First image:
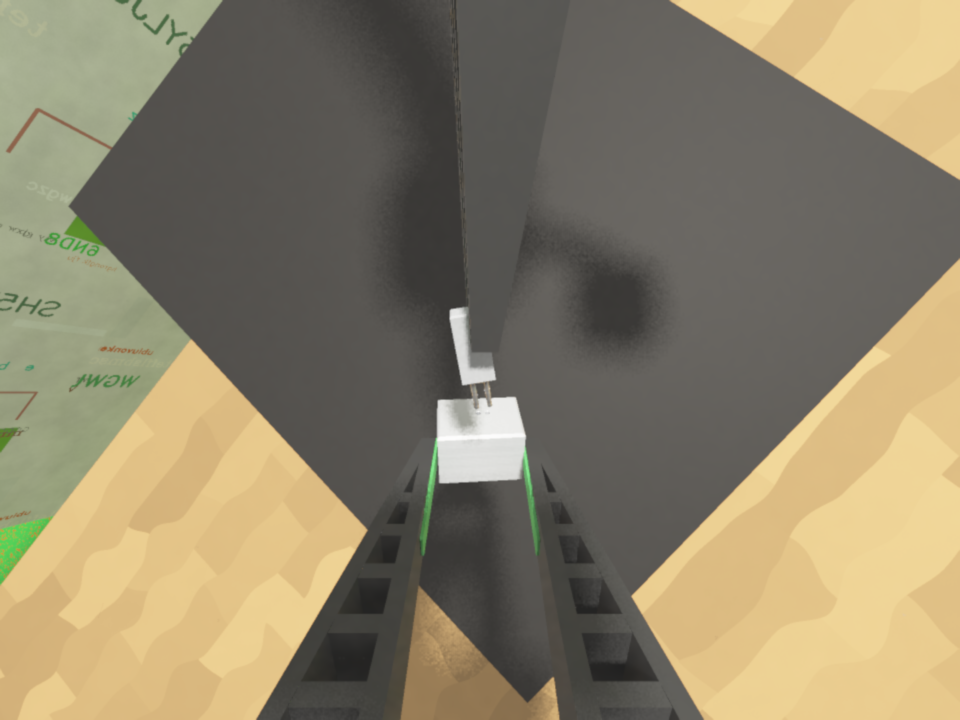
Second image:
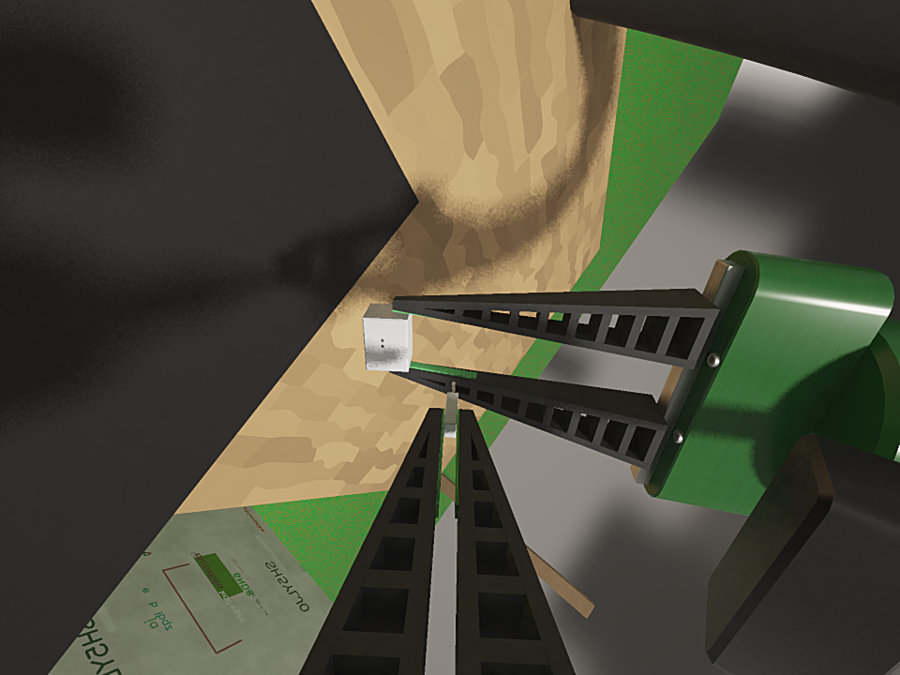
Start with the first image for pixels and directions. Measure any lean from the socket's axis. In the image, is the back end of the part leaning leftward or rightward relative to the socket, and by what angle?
Leftward, 9°

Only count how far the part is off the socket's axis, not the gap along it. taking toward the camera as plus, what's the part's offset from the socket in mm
+28.7 mm

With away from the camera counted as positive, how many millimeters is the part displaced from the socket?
-28.7 mm

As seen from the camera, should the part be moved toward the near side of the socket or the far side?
far
